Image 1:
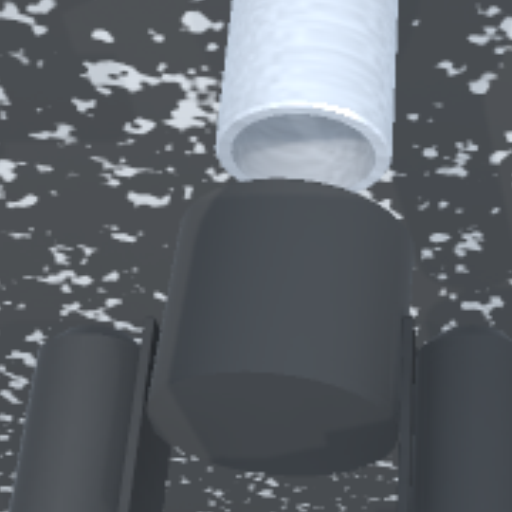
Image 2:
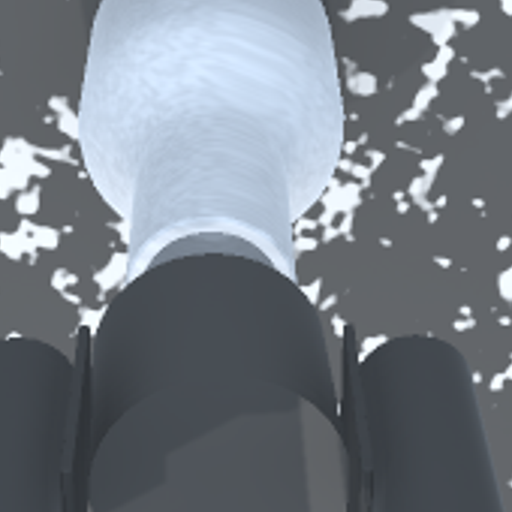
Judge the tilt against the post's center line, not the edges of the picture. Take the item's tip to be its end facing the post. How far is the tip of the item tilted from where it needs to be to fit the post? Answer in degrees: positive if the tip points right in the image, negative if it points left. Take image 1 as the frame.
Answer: +3°

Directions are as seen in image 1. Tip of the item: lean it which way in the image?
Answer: Left

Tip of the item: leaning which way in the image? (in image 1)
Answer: Right
